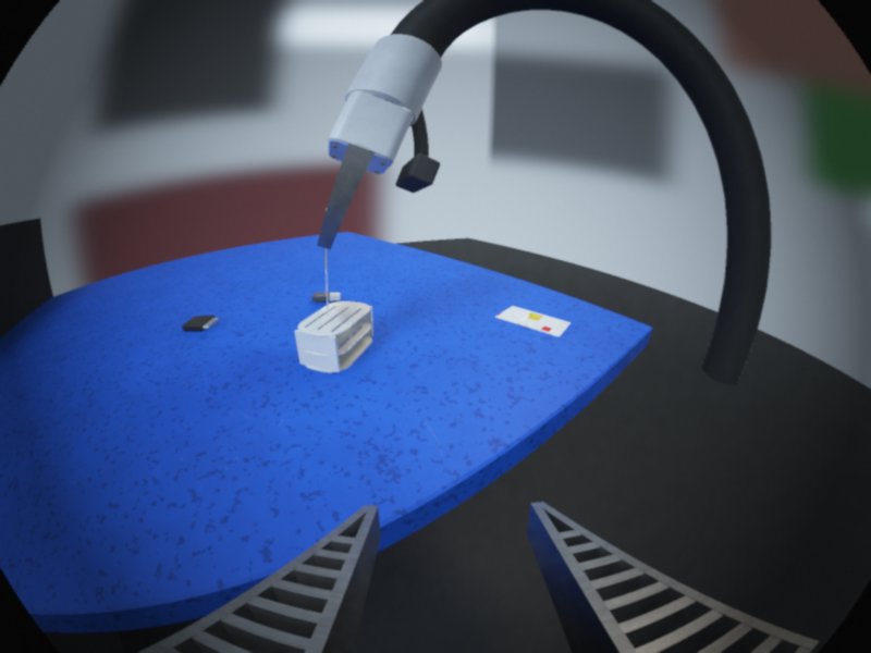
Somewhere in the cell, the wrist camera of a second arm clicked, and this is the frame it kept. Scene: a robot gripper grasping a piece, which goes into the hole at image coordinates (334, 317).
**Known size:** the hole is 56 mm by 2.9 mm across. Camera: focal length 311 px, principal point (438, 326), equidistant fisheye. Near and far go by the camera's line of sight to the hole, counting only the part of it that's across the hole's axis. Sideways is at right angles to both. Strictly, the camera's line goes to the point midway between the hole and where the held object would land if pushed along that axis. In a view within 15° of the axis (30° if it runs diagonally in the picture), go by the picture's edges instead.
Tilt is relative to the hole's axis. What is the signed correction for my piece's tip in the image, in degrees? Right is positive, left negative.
3°
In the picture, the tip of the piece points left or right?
left
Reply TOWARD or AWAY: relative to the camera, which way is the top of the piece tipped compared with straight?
AWAY
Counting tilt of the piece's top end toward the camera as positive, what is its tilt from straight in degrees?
-7°
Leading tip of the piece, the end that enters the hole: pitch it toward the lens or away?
Away
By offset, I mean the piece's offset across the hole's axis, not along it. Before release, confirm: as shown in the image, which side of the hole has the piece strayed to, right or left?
Left
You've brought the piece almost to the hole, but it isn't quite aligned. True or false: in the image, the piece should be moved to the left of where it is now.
False
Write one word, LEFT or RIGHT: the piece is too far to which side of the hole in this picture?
LEFT
